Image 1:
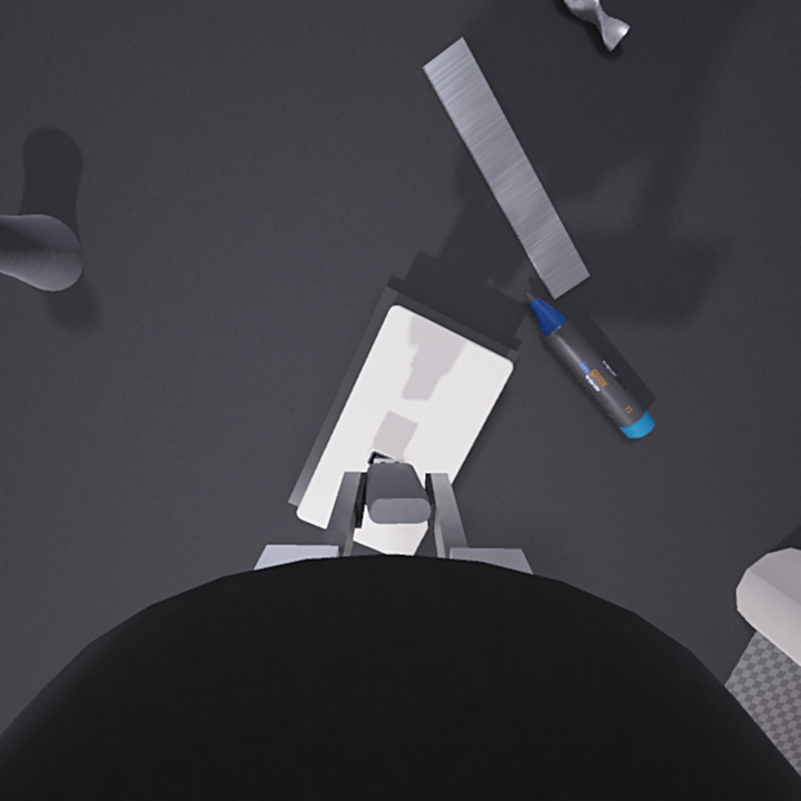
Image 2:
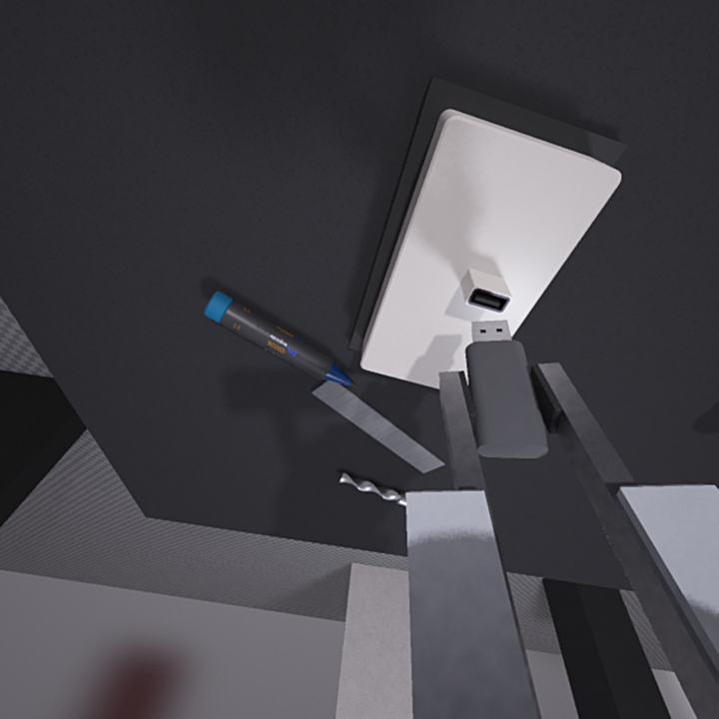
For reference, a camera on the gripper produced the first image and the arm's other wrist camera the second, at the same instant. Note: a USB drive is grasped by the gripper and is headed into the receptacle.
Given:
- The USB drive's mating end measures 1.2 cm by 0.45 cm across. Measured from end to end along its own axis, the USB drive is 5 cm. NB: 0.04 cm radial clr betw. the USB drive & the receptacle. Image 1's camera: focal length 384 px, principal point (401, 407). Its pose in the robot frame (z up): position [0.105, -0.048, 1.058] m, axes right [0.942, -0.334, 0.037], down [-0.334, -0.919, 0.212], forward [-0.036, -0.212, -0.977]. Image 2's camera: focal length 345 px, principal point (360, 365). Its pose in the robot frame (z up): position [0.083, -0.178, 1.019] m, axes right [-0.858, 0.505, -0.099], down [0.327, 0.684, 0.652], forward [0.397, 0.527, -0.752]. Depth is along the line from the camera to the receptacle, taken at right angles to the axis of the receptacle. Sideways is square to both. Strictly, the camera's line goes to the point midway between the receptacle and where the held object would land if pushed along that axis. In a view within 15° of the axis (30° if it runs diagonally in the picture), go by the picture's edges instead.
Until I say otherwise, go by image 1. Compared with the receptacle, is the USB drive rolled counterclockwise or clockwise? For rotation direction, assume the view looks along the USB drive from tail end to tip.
Counterclockwise

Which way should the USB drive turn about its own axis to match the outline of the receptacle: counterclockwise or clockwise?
Clockwise
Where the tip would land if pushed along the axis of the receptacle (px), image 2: (483, 309)
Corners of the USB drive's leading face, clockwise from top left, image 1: (374, 458), (404, 458), (403, 469), (373, 469)
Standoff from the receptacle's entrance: 10.4 mm

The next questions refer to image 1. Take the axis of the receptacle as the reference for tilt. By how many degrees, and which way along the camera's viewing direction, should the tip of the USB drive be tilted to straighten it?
6° toward the camera
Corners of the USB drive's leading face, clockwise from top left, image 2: (471, 321), (507, 319), (505, 328), (470, 330)
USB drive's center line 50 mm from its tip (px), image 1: (399, 511)
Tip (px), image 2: (488, 324)
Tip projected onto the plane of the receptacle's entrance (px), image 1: (388, 455)
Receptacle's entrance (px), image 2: (488, 300)
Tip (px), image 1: (389, 464)
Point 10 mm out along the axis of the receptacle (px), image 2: (494, 315)
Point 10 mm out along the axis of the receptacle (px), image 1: (384, 472)

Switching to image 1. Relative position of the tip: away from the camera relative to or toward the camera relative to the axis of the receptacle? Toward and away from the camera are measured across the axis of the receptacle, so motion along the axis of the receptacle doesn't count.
Toward

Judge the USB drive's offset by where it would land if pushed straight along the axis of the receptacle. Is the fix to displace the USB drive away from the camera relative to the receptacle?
Yes
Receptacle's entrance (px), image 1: (384, 463)
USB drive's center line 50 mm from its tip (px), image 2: (511, 450)

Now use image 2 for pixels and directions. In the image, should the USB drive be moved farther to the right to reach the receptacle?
Yes

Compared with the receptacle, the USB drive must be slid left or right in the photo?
Right
